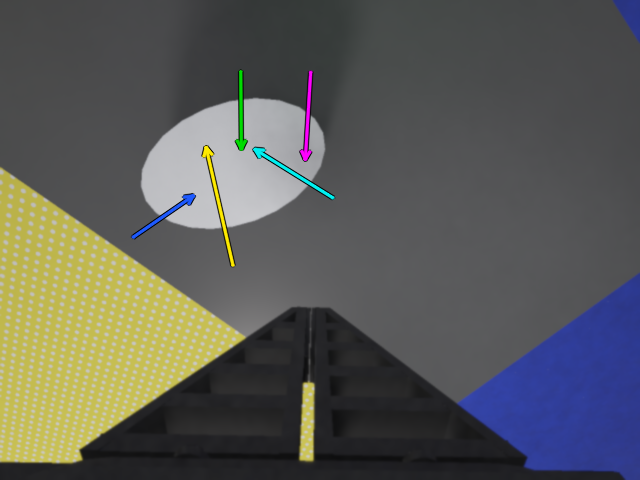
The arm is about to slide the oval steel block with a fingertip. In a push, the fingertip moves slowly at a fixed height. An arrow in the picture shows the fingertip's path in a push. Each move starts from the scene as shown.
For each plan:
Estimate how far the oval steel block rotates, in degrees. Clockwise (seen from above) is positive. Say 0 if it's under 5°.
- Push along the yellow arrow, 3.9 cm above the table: 30
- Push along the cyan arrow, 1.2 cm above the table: -17
